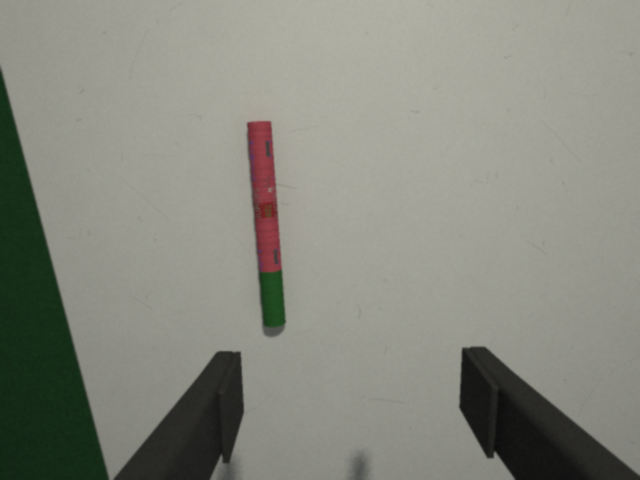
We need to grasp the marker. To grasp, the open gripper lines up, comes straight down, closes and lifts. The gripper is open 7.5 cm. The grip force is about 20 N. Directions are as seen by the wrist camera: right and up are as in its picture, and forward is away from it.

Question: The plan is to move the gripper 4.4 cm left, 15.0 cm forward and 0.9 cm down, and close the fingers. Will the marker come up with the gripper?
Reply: No

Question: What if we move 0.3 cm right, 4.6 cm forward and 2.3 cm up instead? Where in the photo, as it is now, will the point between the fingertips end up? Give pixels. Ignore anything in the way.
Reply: [349, 296]

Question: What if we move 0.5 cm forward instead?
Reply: [350, 375]

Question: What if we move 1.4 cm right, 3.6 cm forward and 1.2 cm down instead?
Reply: [377, 380]

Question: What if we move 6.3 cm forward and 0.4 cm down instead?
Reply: [342, 347]
